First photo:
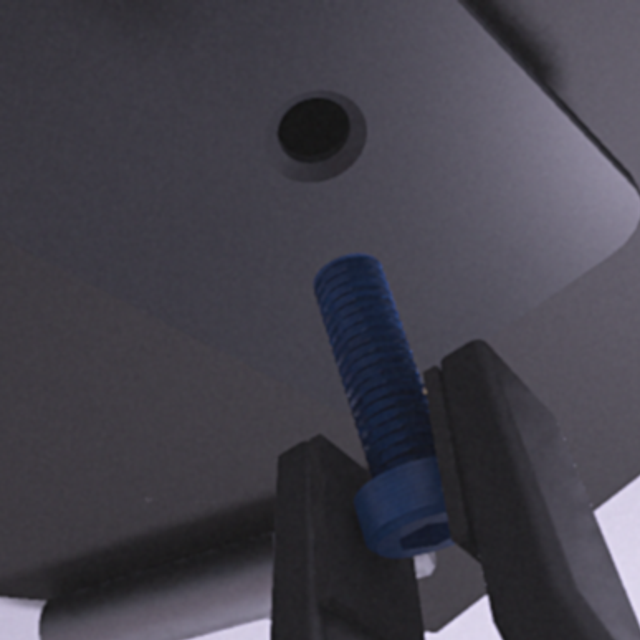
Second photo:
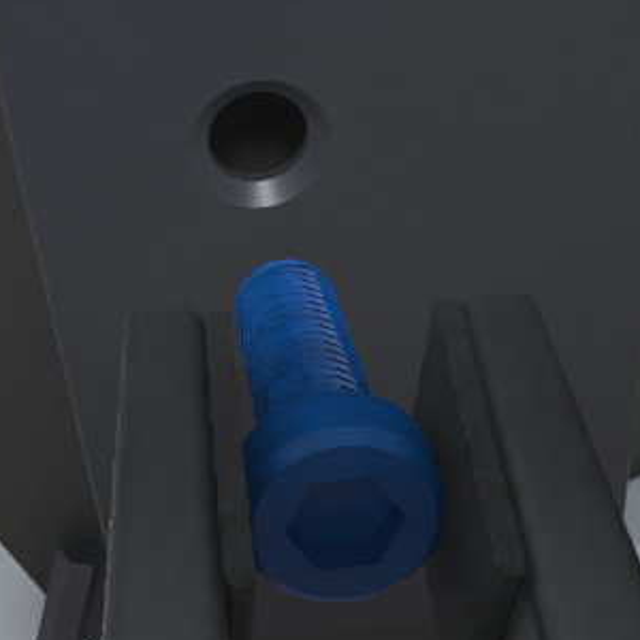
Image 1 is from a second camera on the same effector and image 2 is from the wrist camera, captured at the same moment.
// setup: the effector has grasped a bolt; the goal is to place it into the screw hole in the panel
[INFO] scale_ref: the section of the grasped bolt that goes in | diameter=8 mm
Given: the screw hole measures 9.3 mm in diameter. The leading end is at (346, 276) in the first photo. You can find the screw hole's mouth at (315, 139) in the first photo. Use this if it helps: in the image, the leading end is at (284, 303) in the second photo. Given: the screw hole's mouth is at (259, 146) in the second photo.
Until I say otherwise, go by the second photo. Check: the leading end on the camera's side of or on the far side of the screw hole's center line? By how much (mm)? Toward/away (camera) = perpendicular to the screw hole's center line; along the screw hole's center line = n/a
0 mm

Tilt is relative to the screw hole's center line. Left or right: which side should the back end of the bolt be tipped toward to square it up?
Left

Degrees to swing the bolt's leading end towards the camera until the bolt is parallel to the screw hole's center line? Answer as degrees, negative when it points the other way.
11.0

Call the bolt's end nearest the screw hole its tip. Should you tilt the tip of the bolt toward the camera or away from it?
toward
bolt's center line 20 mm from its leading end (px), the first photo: (398, 434)
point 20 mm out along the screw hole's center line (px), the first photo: (338, 249)
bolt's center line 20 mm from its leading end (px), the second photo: (319, 431)
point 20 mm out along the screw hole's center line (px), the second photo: (282, 271)
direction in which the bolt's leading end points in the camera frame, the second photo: [0.00, -0.52, 0.86]
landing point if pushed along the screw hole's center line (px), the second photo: (255, 145)
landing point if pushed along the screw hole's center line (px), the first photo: (317, 137)
